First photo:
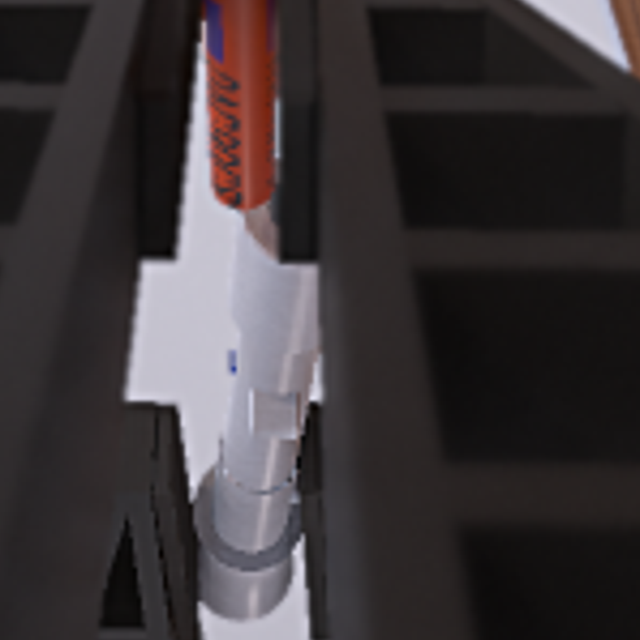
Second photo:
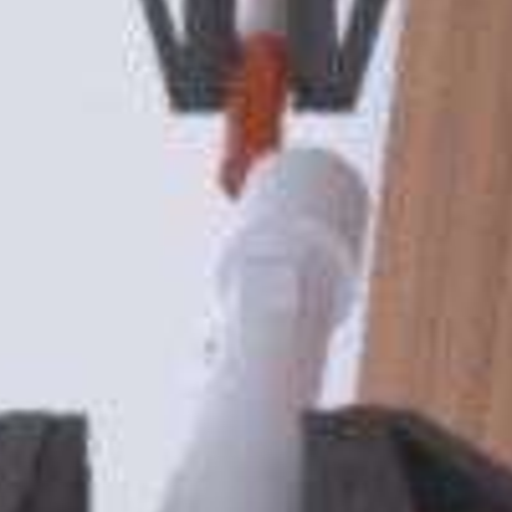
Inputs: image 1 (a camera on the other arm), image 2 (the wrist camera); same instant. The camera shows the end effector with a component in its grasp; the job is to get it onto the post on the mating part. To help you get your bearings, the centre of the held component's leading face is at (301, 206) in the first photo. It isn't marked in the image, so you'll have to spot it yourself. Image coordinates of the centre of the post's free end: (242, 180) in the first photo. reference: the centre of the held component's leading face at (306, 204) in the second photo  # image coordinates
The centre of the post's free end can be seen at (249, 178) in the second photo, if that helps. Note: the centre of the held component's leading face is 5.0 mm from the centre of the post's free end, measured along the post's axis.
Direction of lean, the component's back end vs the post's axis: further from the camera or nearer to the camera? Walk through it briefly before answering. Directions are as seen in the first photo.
Leading end at (301, 206)
50 mm back along its center line: (260, 448)
If it were straight, that would be at (294, 434)
The difference has a component of 15.4 px nearer to the camera
At about 10.28 px/mm, that's 15.4 / 10.28 = 1.5 mm
Its back end leans asin(1.5 / 50) = 2° that way, so its leading end points further from the camera
Answer: nearer
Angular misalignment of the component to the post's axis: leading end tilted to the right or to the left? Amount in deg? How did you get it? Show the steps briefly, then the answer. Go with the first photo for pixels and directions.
Leading end at (301, 206)
50 mm back along its center line: (260, 448)
If it were straight, that would be at (294, 434)
The difference has a component of 34.1 px to the left
At about 9.94 px/mm, that's 34.1 / 9.94 = 3.4 mm
Its back end leans asin(3.4 / 50) = 4° that way, so its leading end points to the right
Answer: 4° right
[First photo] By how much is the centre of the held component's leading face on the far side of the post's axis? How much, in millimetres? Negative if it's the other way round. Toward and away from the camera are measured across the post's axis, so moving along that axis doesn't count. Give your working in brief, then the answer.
The first photo: leading end at (301, 206), post at (242, 180)
The second photo: leading end at (306, 204), post at (249, 178)
Let g be the gap along the axis, d the offset away from the first photo's camera, and s the offset to the right in the first photo
s ≈ 4.7 mm
In the first photo it looks 2.1 mm out along the axis: 0.45 g - 0.89 d + 0.03 s = 2.1
In the second photo it looks 1.6 mm out along the axis: 0.36 g + 0.93 d - 0.11 s = 1.6
Solving: g = 5.0 mm, d = 0.3 mm
Answer: 0.3
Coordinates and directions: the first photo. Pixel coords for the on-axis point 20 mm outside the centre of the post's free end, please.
(244, 288)
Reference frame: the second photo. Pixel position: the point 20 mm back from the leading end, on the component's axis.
(283, 301)
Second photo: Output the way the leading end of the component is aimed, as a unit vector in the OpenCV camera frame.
[0.14, -0.31, 0.94]
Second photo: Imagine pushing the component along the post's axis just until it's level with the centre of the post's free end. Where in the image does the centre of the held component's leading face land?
(307, 181)
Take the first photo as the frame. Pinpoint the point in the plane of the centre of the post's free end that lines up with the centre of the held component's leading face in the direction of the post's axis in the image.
(302, 177)
